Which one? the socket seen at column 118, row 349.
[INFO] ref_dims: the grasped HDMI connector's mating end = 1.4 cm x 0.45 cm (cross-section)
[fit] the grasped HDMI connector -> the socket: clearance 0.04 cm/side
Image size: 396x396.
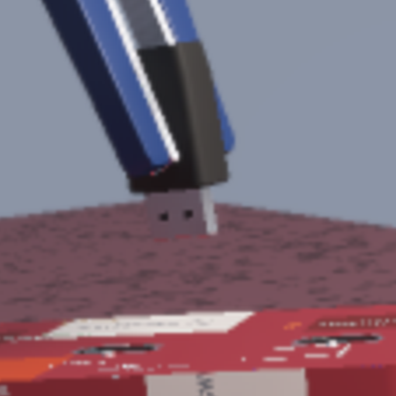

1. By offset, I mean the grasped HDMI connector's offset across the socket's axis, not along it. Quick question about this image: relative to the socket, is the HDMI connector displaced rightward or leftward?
It's displaced rightward.
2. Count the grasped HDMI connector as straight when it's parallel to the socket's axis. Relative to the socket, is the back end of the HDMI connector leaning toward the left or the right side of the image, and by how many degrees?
Toward the left side, 4 degrees
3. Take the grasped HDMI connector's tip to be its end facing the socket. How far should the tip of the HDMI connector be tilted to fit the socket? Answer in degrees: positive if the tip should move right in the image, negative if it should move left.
-4°
